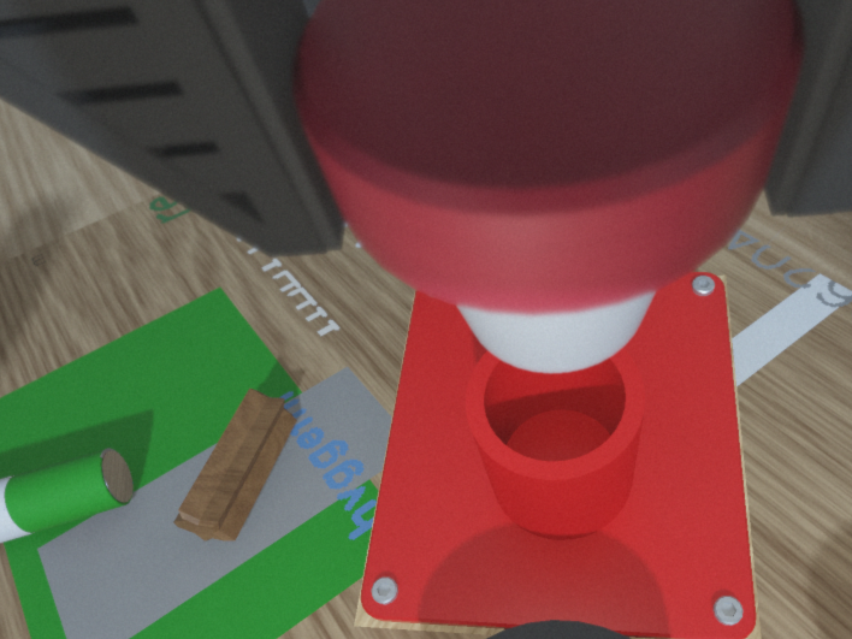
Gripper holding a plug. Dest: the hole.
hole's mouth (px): [553, 395]
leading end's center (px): [554, 295]
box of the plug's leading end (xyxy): [466, 229, 645, 372]
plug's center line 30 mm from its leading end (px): [538, 16]
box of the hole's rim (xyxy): [483, 337, 625, 461]
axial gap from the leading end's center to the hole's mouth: 4.4 cm
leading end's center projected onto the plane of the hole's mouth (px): [567, 457]
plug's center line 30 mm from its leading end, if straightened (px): [534, 20]
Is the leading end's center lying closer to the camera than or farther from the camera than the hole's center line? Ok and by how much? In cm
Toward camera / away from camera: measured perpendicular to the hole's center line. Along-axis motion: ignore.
closer, 1.2 cm
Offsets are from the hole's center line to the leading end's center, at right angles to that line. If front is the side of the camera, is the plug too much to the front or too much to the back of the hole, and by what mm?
Too much to the front, 12 mm.
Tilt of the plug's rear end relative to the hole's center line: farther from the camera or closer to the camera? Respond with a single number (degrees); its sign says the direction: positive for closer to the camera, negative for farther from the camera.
-0.6
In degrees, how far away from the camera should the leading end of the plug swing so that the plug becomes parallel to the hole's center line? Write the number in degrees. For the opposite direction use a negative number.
0.6
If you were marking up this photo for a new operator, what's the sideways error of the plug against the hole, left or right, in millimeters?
Right, 1 mm
